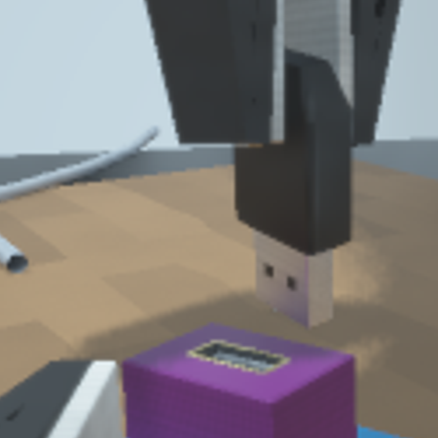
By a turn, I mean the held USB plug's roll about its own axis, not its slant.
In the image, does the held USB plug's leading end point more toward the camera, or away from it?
away
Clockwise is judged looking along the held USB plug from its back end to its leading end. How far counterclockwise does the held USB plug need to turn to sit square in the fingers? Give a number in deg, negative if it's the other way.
4
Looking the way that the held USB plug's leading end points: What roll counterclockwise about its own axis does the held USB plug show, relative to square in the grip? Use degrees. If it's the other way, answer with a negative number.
-4
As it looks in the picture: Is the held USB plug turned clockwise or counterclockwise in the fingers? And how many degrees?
clockwise, 4 degrees
